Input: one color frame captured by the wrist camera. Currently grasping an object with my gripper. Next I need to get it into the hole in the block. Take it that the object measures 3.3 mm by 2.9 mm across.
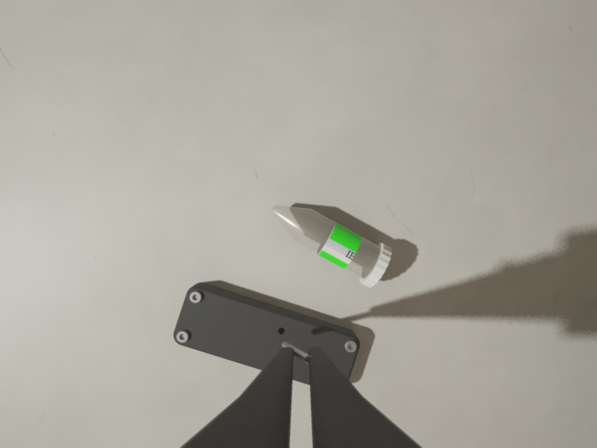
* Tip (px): (284, 344)
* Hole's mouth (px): (281, 331)
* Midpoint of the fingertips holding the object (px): (301, 352)
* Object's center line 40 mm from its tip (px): (307, 358)
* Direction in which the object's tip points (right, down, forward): [-0.26, 0.17, 0.95]
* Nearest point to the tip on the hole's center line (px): (281, 340)
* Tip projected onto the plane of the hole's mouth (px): (284, 334)
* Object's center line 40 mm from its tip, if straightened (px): (284, 379)
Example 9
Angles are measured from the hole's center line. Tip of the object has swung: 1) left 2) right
1
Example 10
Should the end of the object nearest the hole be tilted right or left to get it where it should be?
right
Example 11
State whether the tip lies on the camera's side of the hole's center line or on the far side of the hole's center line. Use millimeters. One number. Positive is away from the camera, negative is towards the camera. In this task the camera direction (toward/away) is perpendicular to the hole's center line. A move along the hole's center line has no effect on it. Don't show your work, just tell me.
2.0
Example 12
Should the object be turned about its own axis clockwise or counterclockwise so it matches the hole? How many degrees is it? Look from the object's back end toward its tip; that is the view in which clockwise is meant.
Can't tell exactly from this view: somewhere between 27° clockwise and 11° counterclockwise. I'd look again from closer, or from another side.
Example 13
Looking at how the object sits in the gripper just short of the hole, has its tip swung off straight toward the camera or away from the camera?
Its tip has swung 11° away from the camera.
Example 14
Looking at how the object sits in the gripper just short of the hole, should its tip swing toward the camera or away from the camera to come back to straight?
Its tip should swing 11° toward the camera.
